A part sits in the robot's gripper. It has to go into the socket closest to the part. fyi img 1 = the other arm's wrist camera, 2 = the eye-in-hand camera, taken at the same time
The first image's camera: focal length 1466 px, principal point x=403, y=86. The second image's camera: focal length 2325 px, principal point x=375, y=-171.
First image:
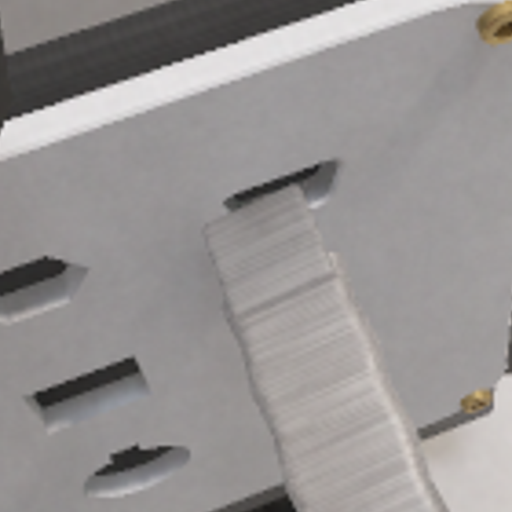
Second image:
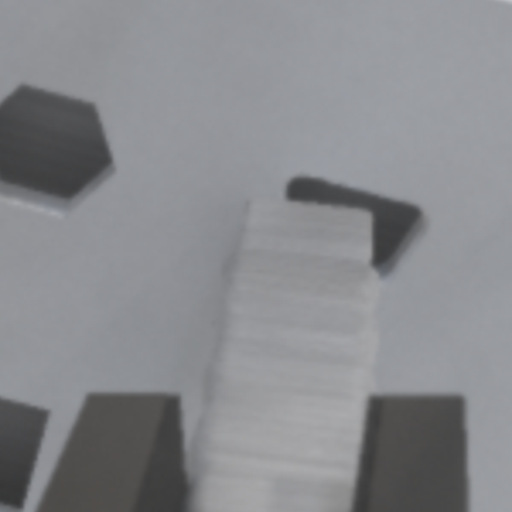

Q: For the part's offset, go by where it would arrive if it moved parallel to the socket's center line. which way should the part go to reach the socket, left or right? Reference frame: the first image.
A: right

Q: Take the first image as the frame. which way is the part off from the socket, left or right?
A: left

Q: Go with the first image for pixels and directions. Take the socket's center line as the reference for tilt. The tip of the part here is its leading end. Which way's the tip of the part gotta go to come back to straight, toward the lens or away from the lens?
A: Toward

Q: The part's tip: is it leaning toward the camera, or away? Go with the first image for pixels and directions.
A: away

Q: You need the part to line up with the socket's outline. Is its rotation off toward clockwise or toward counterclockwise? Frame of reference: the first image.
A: It's off toward counterclockwise.

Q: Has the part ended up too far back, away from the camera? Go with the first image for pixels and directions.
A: Yes

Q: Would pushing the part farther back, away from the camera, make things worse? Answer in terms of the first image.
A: Yes

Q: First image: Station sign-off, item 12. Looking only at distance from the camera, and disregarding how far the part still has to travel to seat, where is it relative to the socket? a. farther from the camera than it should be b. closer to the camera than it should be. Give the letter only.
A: a
